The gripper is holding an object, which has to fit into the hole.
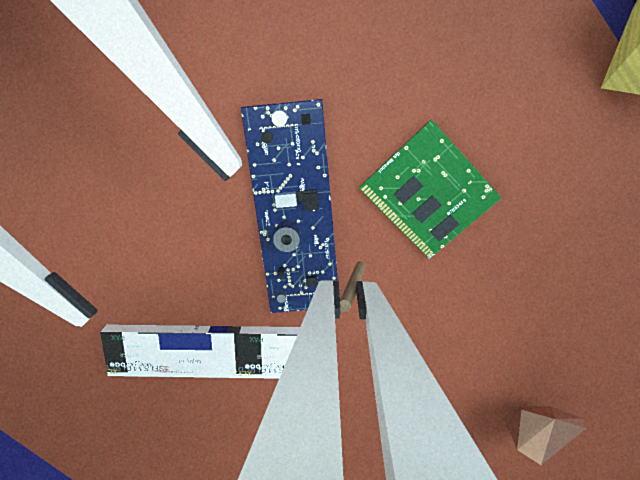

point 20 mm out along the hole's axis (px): (283, 255)
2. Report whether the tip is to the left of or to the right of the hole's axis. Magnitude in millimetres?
36 mm right
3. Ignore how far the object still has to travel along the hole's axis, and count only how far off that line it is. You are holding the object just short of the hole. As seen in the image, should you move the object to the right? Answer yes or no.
No
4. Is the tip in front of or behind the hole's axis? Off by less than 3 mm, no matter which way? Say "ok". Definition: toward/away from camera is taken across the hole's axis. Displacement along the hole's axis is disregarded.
behind
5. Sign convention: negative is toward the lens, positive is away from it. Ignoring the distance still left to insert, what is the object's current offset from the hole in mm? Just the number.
11
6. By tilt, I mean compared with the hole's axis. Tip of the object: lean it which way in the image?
Left
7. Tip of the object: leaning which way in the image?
Right
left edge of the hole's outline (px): (280, 240)
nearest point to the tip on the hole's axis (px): (285, 246)
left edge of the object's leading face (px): (355, 265)
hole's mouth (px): (286, 239)
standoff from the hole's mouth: 9 mm
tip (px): (360, 266)
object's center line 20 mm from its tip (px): (354, 281)
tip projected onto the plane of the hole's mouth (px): (358, 258)
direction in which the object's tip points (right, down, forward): [0.22, -0.28, 0.93]
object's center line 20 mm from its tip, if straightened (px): (364, 284)
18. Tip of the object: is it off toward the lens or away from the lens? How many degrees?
Away from the lens, 4.9°
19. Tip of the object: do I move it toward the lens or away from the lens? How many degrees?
Toward the lens, 4.9°
